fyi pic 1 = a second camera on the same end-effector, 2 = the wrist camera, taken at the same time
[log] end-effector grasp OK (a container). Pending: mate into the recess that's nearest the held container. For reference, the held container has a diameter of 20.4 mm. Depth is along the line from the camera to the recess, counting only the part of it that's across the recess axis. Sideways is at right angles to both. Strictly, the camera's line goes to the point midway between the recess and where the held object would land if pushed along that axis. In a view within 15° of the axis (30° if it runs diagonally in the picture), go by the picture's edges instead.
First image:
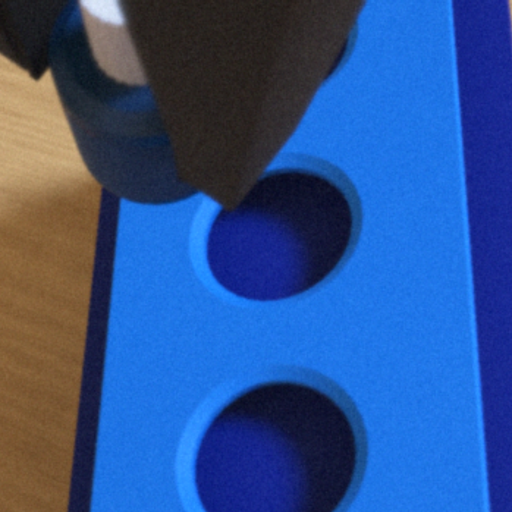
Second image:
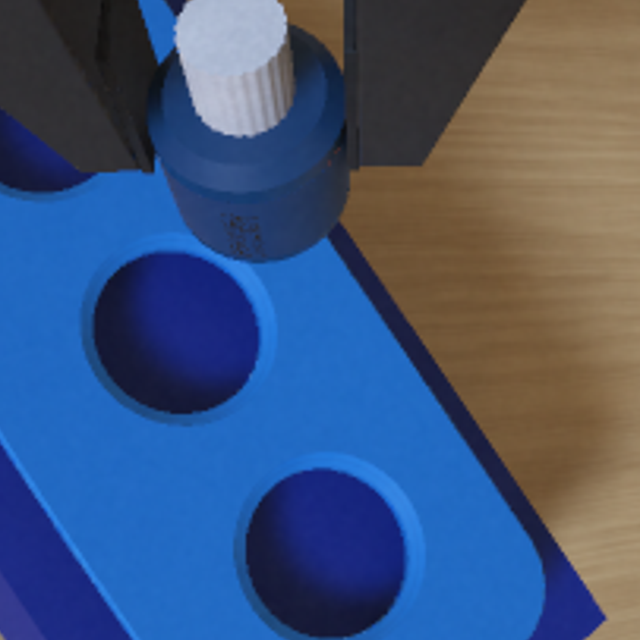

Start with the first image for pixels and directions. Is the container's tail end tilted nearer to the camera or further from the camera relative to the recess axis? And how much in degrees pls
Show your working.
Bottom at (157, 137)
10 mm back along its center line: (150, 101)
If it were straight, that would be at (126, 89)
The difference has a component of 19.1 px nearer to the camera
At about 5.92 px/mm, that's 19.1 / 5.92 = 3.2 mm
Its tail end leans asin(3.2 / 10) = 19° that way, so its bottom points further from the camera
=> Nearer, 19 deg
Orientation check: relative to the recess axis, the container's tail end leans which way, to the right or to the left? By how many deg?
Right, 10 deg
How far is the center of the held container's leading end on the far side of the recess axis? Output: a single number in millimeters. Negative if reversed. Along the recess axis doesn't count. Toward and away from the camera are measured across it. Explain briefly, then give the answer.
The first image: bottom at (157, 137), recess at (274, 228)
The second image: bottom at (263, 188), recess at (180, 326)
Let g be the gap along the axis, d the offset away from the first image's camera, and s the offset to the right in the first image
s ≈ -7.7 mm
In the first image it looks 17.7 mm out along the axis: 0.59 g + 0.81 d + 0.03 s = 17.7
In the second image it looks -2.0 mm across the axis (right is positive): 0.99 d + 0.11 s = -2.0
Solving: g = 32.0 mm, d = -1.2 mm
=> -1.2
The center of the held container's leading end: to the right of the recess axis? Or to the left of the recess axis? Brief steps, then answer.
Bottom at (157, 137), recess at (274, 228)
Gap along the axis ≈ 32.1 mm
Pushed straight in, it lands at (234, 258)
Its miss has a component of 49.2 px to the left
Scale that way ≈ 6.36 px/mm
Offset = 49.2 / 6.36 = 7.7 mm
=> Left
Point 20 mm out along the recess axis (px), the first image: (233, 154)
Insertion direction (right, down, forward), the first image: [0.29, 0.42, 0.86]
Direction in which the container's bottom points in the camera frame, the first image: [-0.01, 0.23, 0.97]
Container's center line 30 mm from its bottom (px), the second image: (237, 60)
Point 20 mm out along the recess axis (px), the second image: (216, 279)
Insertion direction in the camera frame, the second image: [-0.38, 0.23, 0.89]
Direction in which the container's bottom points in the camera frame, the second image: [-0.01, 0.23, 0.97]
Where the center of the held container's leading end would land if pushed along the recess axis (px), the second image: (198, 278)
